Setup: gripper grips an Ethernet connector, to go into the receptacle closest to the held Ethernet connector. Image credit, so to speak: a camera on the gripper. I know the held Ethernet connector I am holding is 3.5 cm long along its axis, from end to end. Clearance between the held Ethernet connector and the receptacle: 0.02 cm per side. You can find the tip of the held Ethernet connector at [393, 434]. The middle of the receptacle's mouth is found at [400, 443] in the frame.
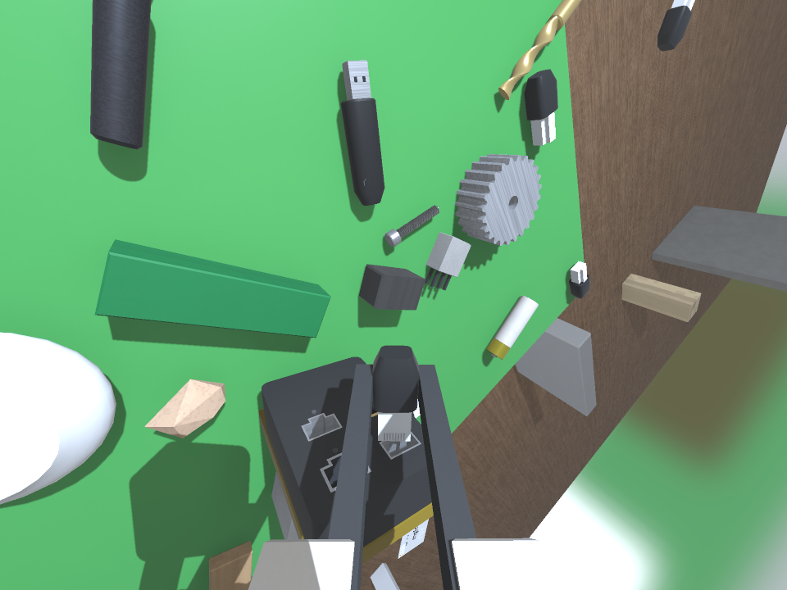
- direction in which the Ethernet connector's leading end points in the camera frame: [-0.02, 0.93, 0.37]

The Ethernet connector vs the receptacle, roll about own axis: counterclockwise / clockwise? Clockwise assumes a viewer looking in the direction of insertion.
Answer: clockwise

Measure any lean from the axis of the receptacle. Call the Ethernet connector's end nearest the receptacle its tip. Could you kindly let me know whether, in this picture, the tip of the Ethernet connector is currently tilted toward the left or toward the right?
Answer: The tip is tilted toward the right.
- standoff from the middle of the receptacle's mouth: 1 mm
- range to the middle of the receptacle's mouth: 12.7 cm

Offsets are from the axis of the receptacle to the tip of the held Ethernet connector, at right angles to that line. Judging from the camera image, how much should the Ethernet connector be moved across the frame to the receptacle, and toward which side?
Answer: 3 mm toward the right

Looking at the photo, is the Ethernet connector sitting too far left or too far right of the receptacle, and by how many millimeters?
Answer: Too far left, 3 mm
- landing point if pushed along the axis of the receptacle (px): [393, 437]

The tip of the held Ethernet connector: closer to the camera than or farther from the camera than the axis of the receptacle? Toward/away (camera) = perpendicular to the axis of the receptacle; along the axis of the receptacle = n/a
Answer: farther

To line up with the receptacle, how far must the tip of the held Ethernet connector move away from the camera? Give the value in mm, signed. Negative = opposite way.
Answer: -2
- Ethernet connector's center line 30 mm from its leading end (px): [395, 365]
